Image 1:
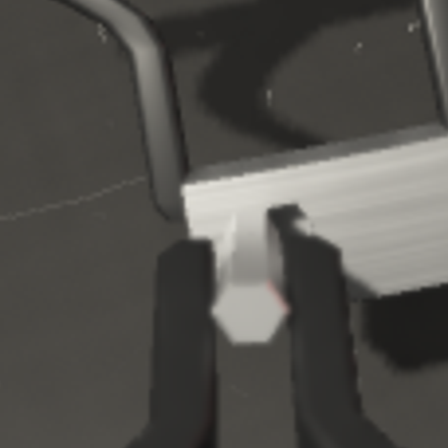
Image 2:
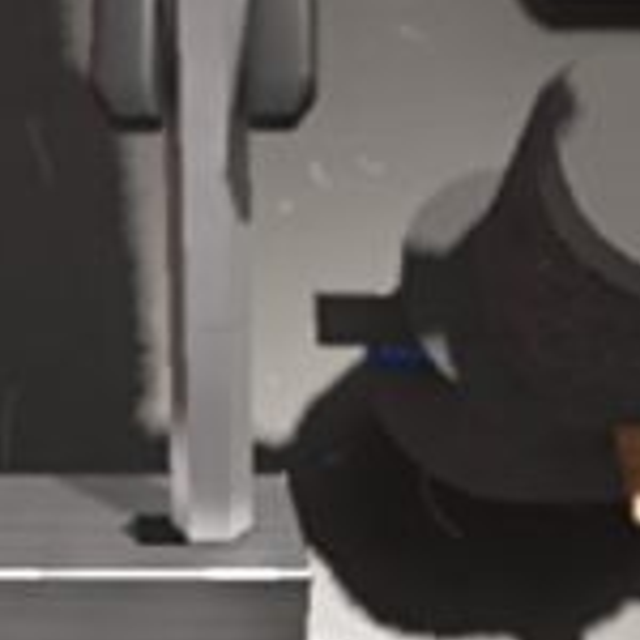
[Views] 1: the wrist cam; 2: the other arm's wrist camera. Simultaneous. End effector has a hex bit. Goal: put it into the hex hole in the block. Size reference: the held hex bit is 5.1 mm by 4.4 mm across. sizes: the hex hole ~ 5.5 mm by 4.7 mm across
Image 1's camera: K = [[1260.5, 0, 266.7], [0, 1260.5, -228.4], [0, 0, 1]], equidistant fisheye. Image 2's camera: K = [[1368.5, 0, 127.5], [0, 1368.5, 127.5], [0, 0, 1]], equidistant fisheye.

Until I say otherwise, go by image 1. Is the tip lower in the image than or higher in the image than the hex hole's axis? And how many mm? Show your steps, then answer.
Tip at [251, 233], hex hole at [286, 229]
Gap along the axis ≈ 0.2 mm
Pushed straight in, it lands at [251, 232]
Its miss has a component of 3.7 px toward the bottom of the picture
Scale that way ≈ 10.23 px/mm
Offset = 3.7 / 10.23 = 0.4 mm
Final answer: Lower, 0.4 mm
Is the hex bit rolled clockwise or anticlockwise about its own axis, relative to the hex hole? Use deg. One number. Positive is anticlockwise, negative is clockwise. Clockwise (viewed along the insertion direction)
-8
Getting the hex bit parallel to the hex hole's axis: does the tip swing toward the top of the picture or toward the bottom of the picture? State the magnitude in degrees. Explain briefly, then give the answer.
Tip at [251, 233]
30 mm back along its center line: [250, 293]
If it were straight, that would be at [234, 296]
The difference has a component of 2.6 px toward the top of the picture
At about 13.41 px/mm, that's 2.6 / 13.41 = 0.2 mm
Its rear end leans asin(0.2 / 30) = 0° that way
Final answer: 0 deg
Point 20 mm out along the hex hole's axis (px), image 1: [282, 266]
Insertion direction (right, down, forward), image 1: [0.03, 0.21, 0.98]
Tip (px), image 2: [212, 527]
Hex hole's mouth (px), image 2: [161, 529]
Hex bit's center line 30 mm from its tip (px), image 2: [205, 68]
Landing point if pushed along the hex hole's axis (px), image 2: [212, 530]
